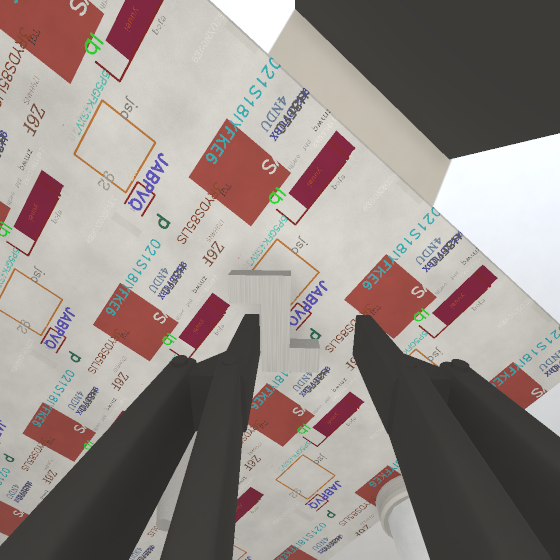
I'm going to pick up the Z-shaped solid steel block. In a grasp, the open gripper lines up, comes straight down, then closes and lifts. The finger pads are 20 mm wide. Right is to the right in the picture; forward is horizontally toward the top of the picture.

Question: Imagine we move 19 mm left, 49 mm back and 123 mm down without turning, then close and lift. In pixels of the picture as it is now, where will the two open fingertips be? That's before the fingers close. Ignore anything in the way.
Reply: (252, 319) and (298, 319)

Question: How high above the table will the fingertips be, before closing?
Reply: 4 mm

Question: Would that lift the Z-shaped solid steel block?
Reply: Yes
